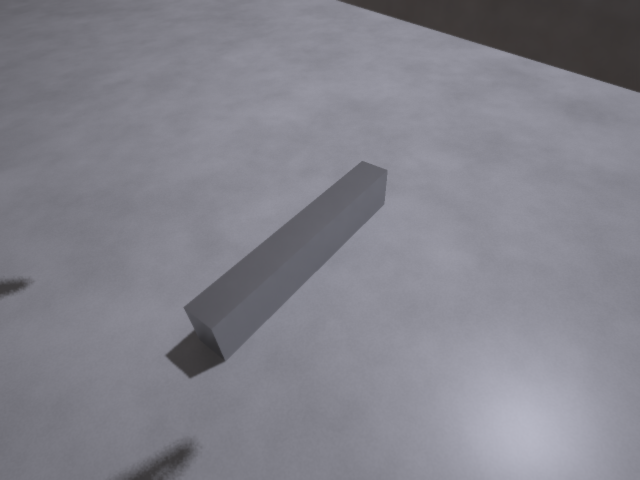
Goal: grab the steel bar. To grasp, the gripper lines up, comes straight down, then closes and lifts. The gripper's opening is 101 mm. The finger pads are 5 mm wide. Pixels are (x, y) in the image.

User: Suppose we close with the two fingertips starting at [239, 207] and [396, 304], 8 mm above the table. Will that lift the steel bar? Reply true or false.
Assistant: true
